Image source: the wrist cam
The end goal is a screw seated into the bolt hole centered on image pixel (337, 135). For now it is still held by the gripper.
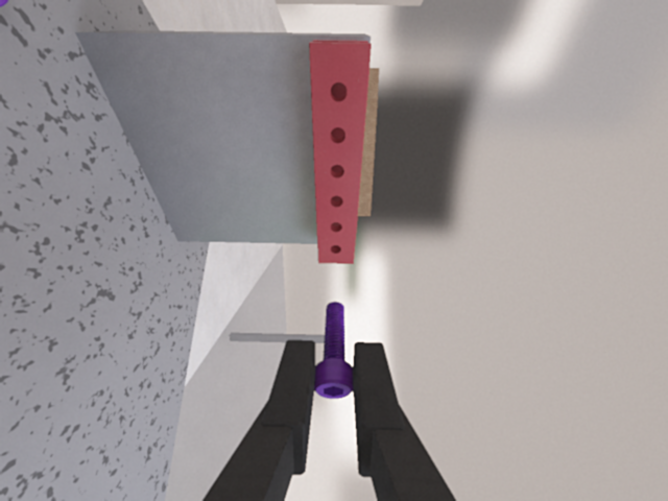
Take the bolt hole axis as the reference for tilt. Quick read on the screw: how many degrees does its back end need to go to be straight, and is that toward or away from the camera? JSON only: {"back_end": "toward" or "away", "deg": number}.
{"back_end": "away", "deg": 3}

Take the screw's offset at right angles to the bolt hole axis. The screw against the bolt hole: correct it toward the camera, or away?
toward the camera

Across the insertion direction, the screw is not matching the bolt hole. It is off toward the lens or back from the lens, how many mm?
Back from the lens, 42.3 mm.

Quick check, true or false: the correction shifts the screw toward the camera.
True
